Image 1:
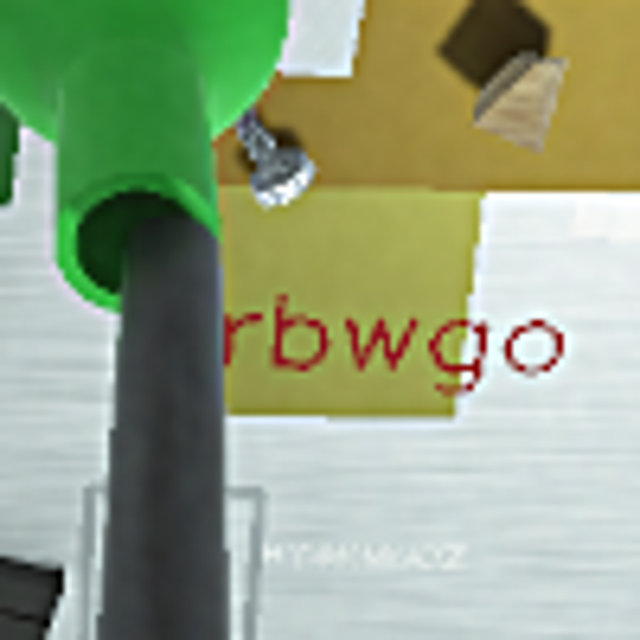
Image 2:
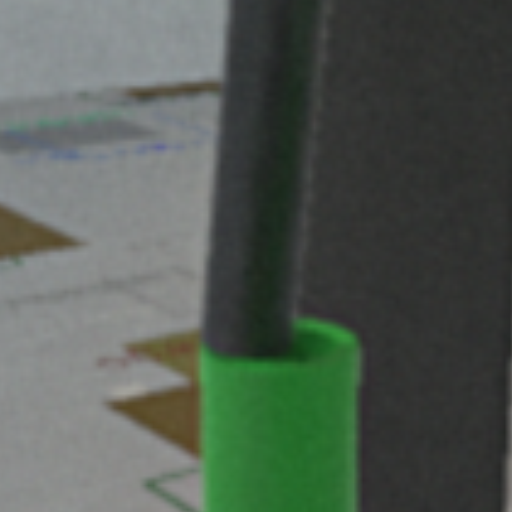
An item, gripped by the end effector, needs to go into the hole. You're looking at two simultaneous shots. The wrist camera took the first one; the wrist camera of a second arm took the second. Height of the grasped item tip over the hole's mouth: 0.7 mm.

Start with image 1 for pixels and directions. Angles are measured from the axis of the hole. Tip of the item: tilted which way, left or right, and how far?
2° to the right
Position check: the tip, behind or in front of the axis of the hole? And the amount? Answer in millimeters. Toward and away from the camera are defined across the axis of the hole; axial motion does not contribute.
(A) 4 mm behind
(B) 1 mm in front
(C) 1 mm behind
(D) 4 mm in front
C
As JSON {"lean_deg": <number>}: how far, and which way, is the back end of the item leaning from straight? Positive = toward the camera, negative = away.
{"lean_deg": 6}
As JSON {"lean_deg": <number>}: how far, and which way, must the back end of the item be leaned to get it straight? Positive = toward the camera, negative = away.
{"lean_deg": -6}
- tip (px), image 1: (172, 258)
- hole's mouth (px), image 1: (137, 244)
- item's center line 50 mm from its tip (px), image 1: (166, 518)
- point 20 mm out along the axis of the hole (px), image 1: (141, 352)
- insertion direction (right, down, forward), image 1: [0.05, -0.52, 0.85]
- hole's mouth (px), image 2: (279, 343)
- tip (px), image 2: (246, 341)
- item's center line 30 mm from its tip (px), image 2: (270, 81)
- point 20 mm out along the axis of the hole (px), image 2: (279, 172)
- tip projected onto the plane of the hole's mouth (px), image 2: (246, 346)
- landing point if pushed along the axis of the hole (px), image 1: (171, 255)
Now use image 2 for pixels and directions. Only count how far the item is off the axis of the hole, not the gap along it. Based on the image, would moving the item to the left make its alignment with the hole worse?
Yes
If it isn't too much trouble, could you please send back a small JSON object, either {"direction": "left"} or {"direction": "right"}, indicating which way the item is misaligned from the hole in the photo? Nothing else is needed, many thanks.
{"direction": "left"}
